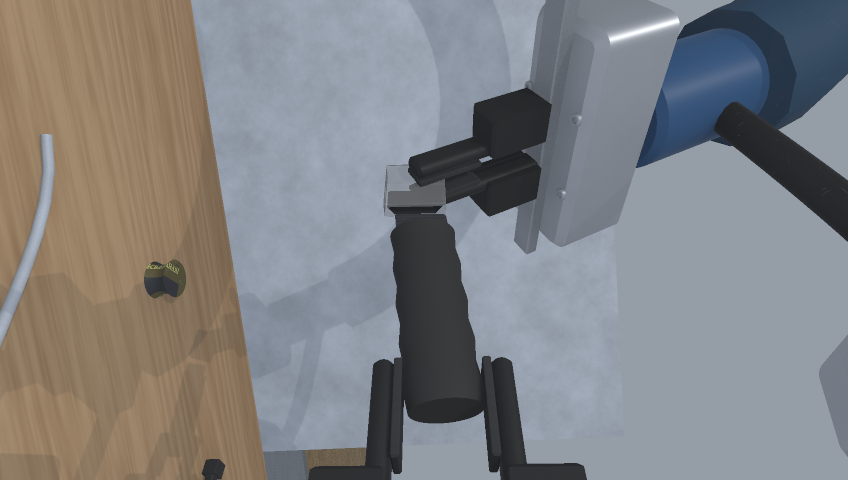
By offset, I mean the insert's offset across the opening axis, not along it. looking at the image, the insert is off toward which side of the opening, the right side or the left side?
the right side
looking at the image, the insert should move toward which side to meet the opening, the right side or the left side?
the left side
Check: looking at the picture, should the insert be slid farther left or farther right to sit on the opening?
Farther left
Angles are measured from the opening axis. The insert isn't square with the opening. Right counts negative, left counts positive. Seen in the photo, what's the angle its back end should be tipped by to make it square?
6°
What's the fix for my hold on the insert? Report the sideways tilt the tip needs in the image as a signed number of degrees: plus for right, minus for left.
6°
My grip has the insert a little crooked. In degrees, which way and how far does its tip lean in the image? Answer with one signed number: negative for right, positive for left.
6°
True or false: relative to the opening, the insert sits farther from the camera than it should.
False
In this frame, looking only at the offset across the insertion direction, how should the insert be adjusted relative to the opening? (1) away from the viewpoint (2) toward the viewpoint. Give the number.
1
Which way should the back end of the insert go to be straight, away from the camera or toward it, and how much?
Toward the camera, 5 degrees.
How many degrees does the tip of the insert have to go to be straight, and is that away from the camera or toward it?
5°, away from the camera
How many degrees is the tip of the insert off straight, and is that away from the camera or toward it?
5°, toward the camera
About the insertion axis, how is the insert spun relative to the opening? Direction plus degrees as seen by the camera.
CW 8°
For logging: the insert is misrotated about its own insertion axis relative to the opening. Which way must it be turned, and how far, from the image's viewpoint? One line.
counterclockwise 8 degrees
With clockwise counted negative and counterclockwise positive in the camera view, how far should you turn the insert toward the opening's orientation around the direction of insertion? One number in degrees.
+8°
